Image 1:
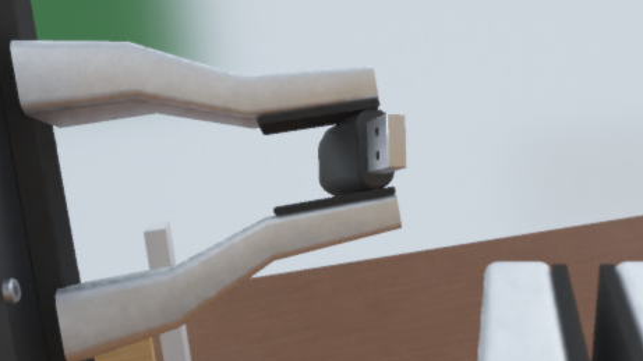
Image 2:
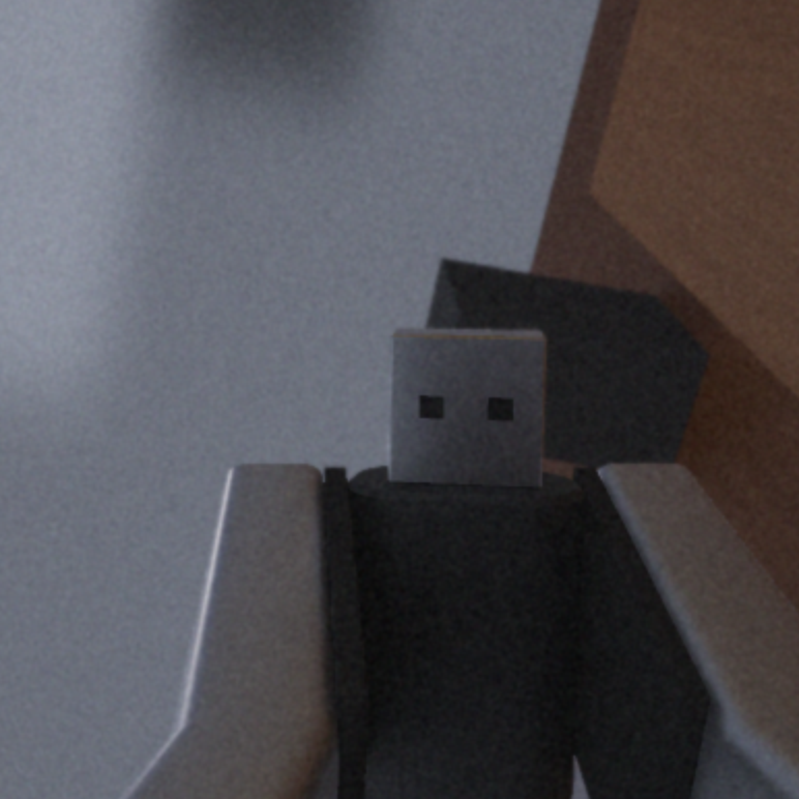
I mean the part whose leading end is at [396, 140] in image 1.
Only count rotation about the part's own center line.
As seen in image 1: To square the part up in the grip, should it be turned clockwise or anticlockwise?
anticlockwise
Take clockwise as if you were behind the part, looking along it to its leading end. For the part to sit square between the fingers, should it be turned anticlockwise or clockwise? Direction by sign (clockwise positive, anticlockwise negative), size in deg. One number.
+9
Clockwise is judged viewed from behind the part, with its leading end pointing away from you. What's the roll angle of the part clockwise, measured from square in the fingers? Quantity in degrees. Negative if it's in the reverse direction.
-9
